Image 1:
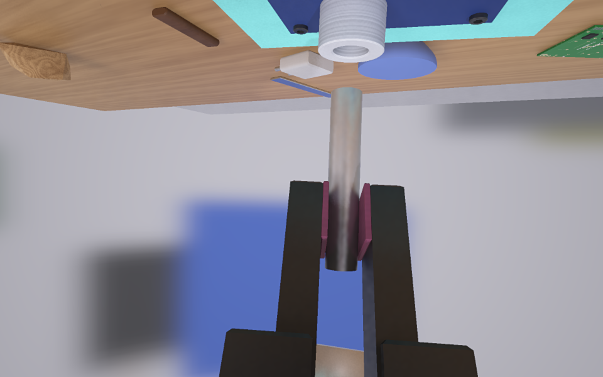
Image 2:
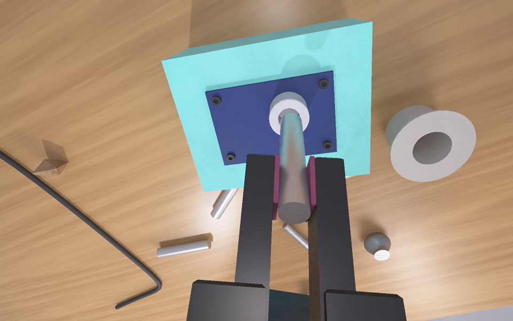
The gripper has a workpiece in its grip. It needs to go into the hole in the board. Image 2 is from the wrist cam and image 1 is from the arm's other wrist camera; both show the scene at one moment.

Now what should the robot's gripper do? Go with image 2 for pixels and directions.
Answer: Swing the workpiece's back end 2° right and 8° towards the camera, pivoting on its tip. Shift the workpiece 0.8 mm left and 2.6 mm away from the camera. Then guide it straight in.
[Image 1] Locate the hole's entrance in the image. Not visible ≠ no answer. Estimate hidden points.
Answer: [350, 52]
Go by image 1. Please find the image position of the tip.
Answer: [346, 93]
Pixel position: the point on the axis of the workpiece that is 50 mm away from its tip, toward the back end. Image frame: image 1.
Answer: [341, 245]
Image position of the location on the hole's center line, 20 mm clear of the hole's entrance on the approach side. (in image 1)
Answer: [347, 115]
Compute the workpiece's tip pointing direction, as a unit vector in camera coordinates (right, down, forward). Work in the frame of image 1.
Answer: [0.04, -1.00, 0.08]
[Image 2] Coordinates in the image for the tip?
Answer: [291, 122]
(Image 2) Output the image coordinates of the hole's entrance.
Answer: [289, 118]
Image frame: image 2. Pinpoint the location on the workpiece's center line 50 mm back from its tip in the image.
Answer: [293, 197]
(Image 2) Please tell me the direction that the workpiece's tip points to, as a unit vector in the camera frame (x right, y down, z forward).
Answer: [0.08, -0.61, 0.79]
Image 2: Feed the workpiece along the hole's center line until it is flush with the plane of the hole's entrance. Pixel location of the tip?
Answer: [290, 114]
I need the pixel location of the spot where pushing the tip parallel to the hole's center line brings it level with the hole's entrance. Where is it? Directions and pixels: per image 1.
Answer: [348, 55]
